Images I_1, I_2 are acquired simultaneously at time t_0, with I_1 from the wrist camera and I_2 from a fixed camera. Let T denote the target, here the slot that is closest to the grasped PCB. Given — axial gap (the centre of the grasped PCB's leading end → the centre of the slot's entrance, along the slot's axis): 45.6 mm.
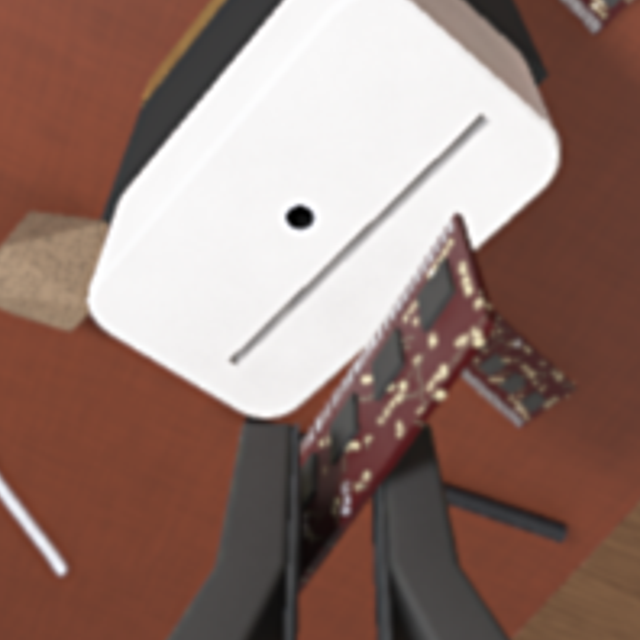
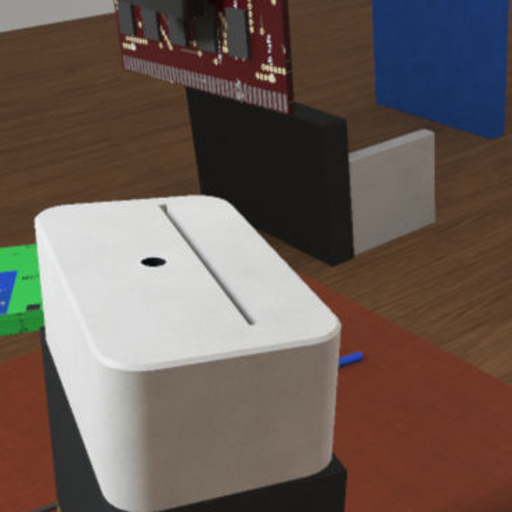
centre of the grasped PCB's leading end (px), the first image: [336, 397]
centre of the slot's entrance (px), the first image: [347, 251]
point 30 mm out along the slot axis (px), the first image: [350, 338]
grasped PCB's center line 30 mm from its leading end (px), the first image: [339, 513]
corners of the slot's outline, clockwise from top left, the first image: [228, 359], [479, 115], [489, 123], [238, 365]
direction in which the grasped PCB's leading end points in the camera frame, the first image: [-0.01, -0.51, 0.86]
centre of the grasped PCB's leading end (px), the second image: [198, 88]
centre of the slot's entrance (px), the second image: [202, 256]
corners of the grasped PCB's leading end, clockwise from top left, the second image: [126, 70], [131, 69], [290, 112], [283, 113]
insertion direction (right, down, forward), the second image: [-0.10, 0.88, 0.46]
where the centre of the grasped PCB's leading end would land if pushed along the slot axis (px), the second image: [200, 261]
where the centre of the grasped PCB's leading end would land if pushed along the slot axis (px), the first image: [334, 255]

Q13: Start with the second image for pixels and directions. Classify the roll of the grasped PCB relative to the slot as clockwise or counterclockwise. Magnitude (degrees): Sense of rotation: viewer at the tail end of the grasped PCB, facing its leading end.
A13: counterclockwise, 12°

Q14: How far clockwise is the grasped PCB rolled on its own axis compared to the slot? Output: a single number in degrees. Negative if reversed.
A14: -12

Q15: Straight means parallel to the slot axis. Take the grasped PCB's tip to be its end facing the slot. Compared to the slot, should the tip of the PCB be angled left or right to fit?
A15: Left.

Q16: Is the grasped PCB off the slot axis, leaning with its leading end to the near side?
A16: yes

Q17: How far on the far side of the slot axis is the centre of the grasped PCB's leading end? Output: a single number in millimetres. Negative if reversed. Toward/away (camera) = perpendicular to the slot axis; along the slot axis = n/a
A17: -3

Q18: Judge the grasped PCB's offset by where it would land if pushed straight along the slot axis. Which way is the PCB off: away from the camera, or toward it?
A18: toward

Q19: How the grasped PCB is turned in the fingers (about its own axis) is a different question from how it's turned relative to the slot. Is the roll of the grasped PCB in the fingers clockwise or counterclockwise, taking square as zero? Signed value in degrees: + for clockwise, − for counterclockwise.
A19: 28

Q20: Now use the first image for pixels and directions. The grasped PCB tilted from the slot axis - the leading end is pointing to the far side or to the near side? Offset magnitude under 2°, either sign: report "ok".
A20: far side
